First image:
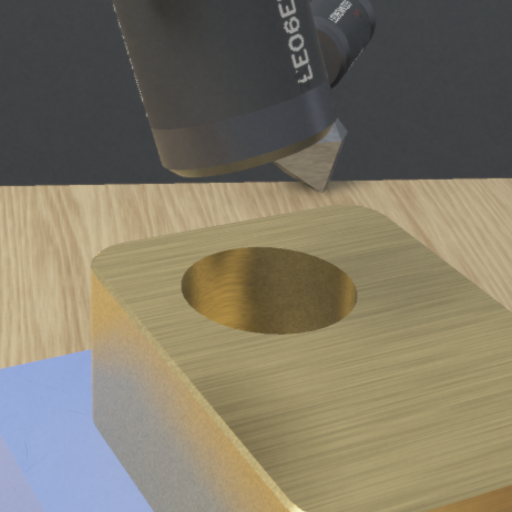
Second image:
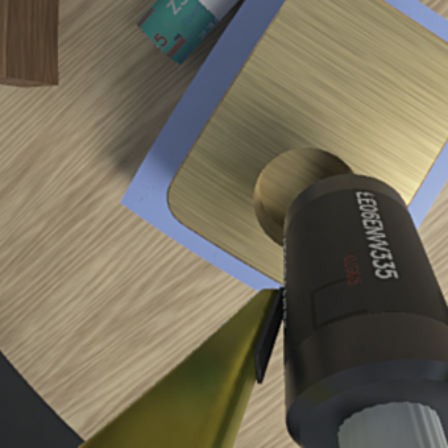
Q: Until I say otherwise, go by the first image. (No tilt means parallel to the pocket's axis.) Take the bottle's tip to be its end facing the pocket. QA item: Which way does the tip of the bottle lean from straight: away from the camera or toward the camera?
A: The tip leans 10.7° toward the camera.

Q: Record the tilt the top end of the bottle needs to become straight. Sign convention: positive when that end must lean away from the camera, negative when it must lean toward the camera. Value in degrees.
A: -10.7°

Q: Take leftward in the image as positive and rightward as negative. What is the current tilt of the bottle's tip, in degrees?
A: -19.1°

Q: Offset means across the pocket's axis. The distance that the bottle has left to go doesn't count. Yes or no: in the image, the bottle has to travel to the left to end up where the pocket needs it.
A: No

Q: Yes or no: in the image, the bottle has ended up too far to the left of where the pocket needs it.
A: Yes

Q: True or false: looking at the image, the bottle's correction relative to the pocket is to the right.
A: True

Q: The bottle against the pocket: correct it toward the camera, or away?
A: away

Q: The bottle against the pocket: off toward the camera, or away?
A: toward the camera

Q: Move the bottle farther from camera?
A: Yes
